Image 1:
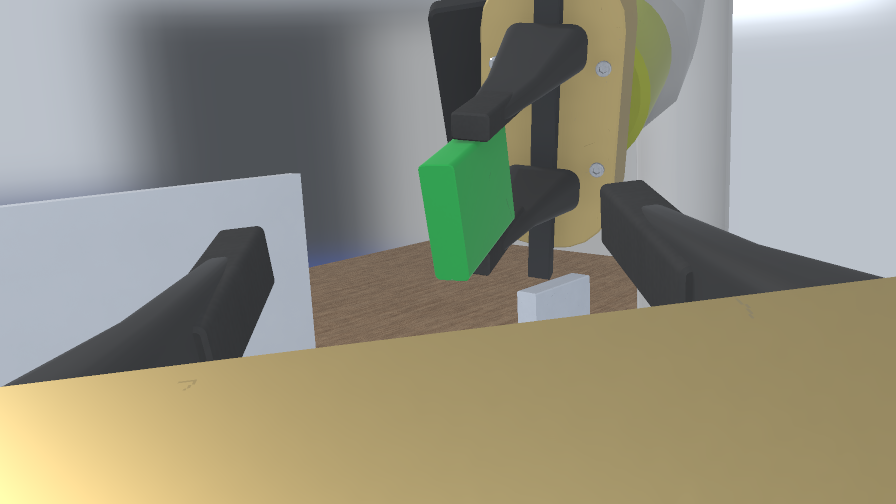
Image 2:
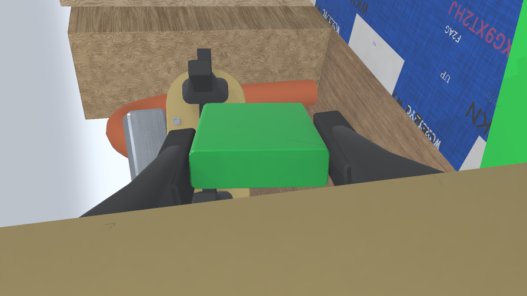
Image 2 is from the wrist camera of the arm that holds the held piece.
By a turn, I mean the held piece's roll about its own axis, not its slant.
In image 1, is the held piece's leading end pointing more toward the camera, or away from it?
Toward

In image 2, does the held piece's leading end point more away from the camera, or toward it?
Away

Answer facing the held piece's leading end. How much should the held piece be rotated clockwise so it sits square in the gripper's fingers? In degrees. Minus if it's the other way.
6.7
